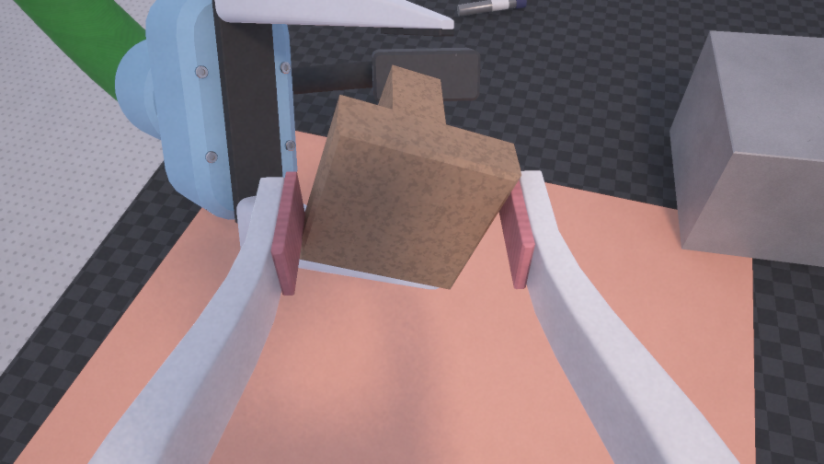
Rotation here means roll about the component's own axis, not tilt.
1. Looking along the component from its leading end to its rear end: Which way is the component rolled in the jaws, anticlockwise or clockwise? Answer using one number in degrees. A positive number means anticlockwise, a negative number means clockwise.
+20
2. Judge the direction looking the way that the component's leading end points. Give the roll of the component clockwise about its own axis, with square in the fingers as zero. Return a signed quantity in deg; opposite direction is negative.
+20
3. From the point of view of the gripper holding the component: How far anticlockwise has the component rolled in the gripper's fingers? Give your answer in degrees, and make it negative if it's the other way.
-20
